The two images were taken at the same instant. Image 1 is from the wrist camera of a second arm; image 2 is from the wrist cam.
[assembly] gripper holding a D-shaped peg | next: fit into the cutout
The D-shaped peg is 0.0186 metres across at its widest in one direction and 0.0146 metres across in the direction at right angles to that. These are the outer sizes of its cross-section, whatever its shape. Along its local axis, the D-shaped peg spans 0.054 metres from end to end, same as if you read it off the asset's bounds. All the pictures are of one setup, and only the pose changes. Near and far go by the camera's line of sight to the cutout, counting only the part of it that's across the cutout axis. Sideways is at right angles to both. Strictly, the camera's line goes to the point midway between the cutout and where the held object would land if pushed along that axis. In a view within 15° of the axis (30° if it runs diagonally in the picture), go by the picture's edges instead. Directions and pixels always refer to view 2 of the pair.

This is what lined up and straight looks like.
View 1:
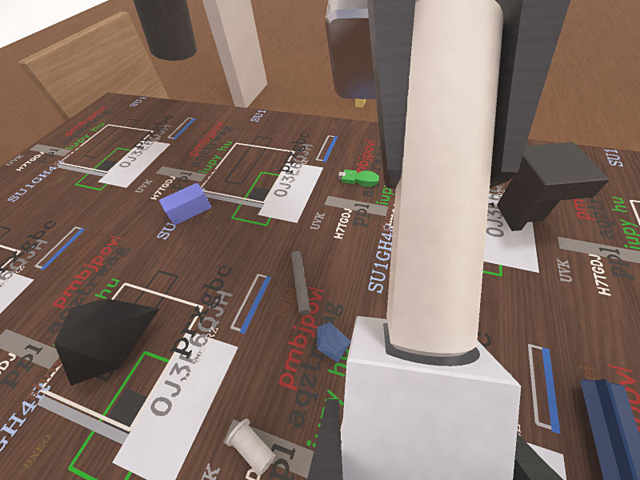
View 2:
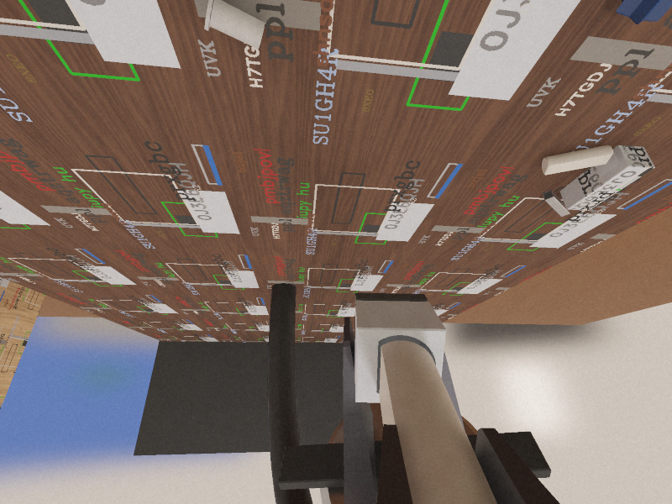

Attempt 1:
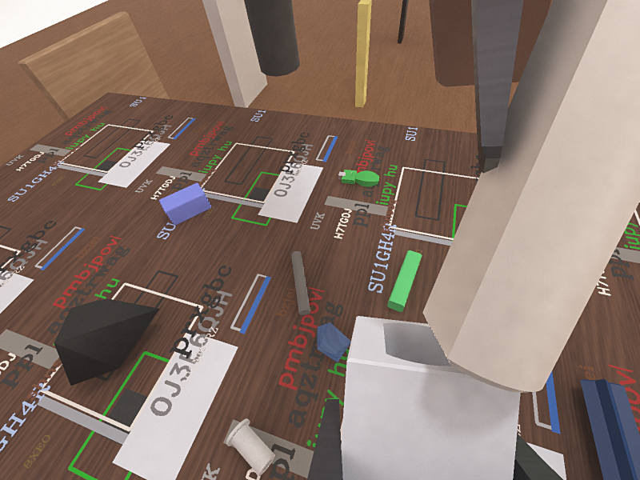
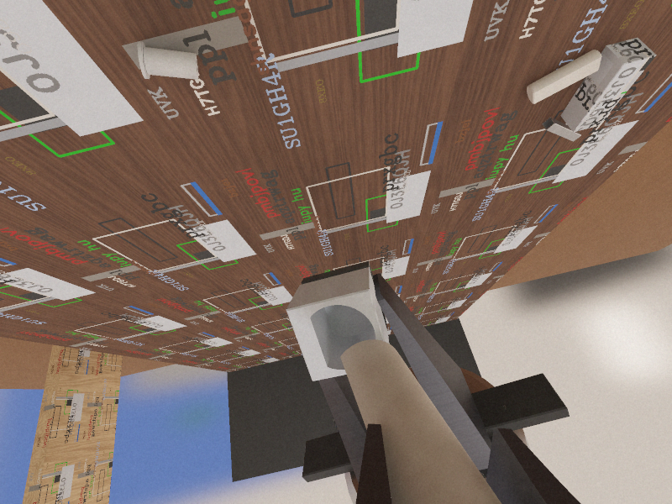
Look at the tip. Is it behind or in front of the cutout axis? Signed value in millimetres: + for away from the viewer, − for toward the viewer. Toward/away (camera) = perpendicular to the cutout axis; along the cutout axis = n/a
6.8

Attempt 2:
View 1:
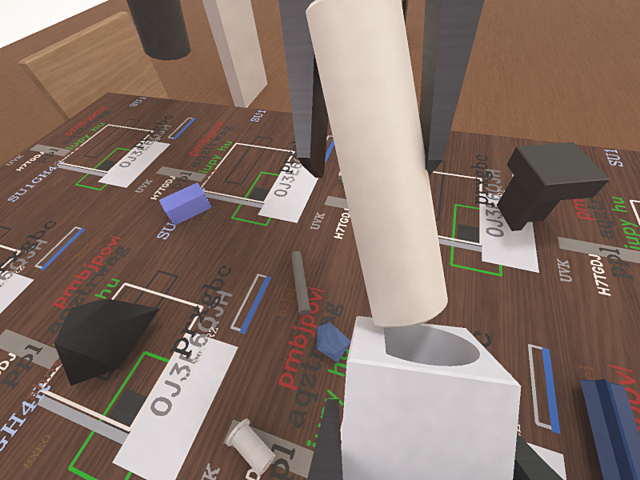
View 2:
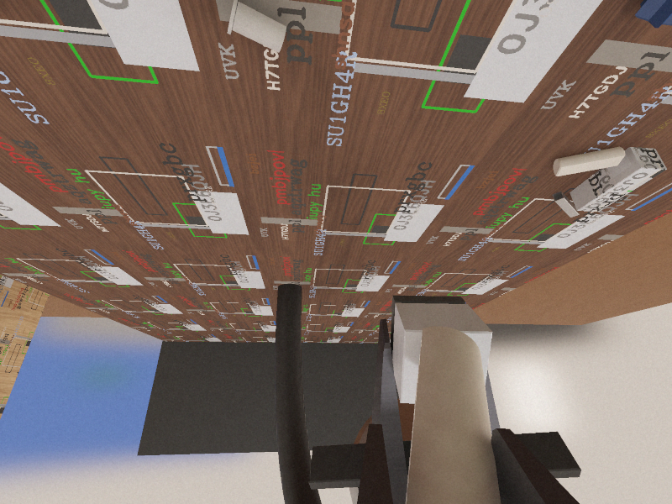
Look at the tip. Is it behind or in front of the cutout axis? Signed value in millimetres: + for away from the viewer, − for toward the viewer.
-8.2

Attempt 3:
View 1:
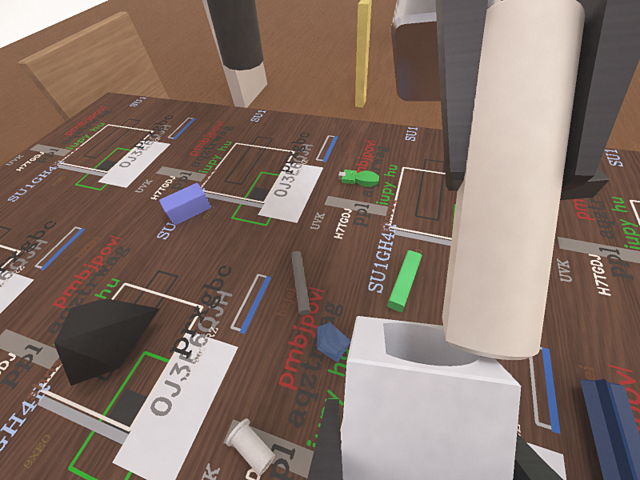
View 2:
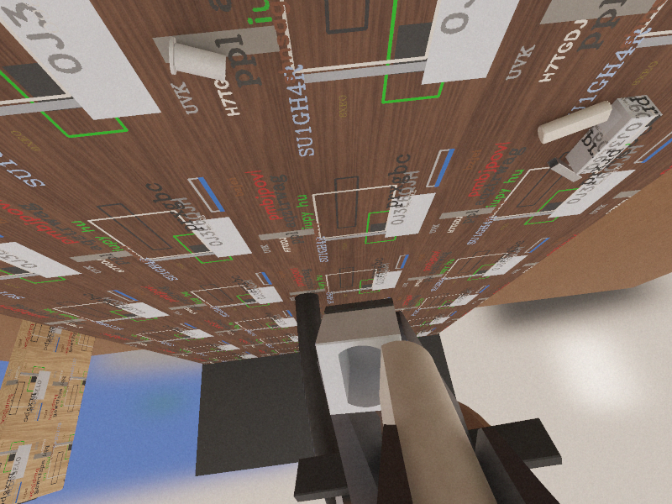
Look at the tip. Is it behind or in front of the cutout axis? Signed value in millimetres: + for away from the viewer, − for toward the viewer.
-2.6

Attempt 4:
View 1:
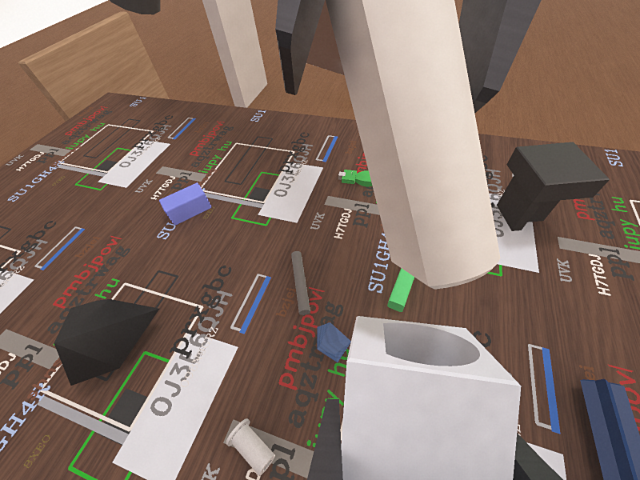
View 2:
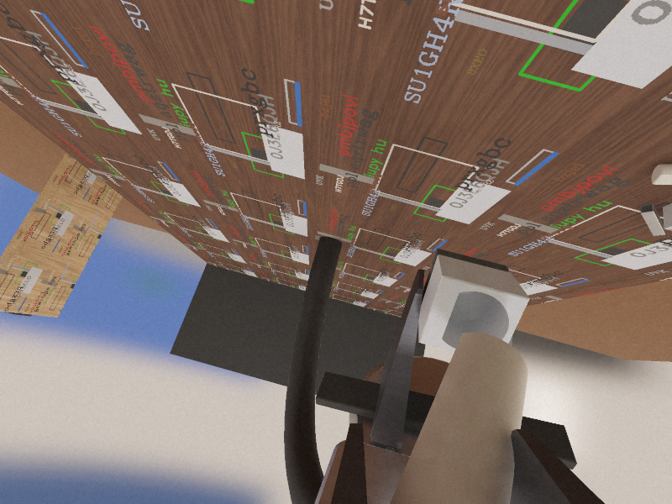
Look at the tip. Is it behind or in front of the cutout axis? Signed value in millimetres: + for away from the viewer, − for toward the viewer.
3.0
